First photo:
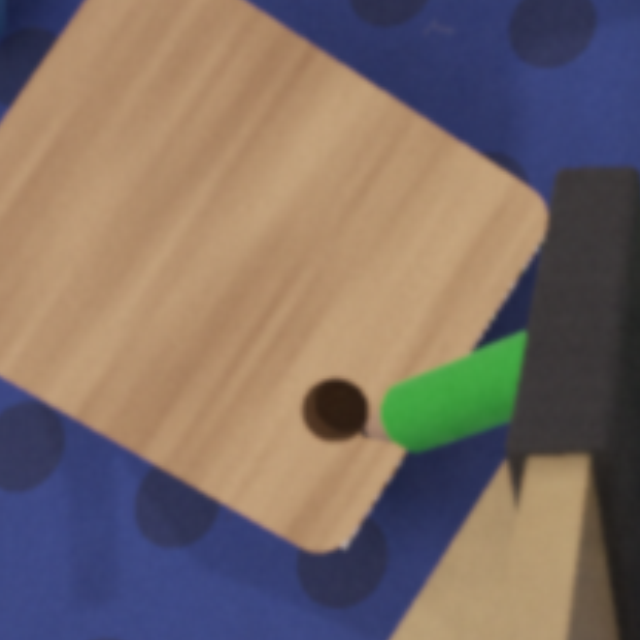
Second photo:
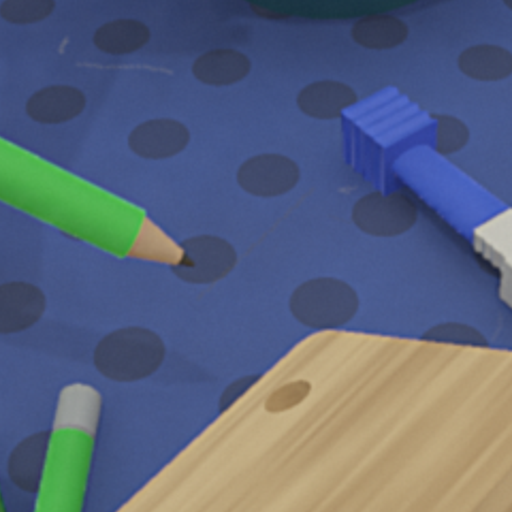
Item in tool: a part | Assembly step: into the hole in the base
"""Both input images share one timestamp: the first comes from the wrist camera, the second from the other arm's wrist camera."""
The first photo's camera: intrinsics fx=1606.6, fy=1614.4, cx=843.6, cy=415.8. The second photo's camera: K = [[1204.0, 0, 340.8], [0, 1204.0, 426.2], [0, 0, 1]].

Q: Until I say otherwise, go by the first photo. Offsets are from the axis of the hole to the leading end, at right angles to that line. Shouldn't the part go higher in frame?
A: Yes
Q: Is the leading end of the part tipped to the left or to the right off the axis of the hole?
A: left
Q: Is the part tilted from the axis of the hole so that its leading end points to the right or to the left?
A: left
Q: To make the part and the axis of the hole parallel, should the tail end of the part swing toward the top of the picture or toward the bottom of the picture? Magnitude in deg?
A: 13° down
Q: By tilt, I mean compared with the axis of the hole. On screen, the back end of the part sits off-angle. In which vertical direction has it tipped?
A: Up
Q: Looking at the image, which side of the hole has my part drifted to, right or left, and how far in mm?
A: Right, 4 mm
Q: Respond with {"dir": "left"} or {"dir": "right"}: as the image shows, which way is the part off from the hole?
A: {"dir": "right"}
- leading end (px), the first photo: (364, 433)
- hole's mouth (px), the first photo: (335, 410)
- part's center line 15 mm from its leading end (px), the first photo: (436, 407)
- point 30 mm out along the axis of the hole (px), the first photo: (323, 420)
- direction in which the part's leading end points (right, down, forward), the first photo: [-0.71, 0.20, 0.67]
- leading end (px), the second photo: (194, 264)
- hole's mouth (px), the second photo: (287, 396)
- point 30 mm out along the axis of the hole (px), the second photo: (199, 237)
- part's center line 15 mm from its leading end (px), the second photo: (103, 220)
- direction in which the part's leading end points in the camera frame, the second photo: [0.84, 0.38, 0.39]
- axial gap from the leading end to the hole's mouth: 25 mm
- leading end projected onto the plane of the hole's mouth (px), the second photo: (268, 395)
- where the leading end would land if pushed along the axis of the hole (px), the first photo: (369, 424)
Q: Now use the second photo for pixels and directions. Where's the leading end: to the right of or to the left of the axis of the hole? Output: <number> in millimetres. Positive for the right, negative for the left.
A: -3
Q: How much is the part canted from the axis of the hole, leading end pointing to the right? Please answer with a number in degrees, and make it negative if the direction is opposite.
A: 34
